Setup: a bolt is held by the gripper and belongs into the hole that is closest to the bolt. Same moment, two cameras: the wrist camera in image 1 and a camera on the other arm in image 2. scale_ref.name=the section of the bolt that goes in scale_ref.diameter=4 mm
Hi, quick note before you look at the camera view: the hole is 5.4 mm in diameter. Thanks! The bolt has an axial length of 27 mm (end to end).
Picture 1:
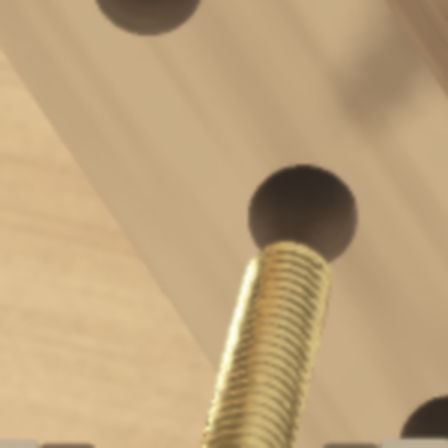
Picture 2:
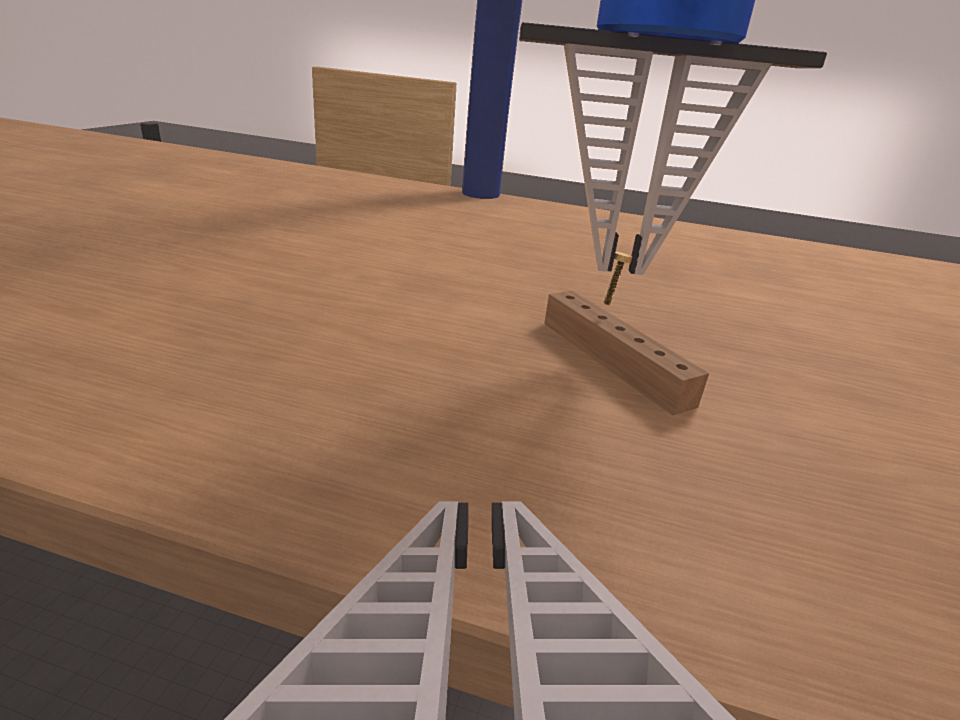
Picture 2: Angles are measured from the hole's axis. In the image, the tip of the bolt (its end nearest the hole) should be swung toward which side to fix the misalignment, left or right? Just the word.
right
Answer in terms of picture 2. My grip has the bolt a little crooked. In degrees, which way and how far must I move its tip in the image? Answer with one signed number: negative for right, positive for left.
-7°
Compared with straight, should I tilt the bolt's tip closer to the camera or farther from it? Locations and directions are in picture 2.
Farther from the camera.
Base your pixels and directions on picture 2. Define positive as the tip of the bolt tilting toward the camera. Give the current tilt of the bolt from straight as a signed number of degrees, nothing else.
10
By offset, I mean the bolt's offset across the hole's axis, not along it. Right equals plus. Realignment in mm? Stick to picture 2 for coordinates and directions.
-0.7 mm
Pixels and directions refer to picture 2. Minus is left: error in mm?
0.7 mm
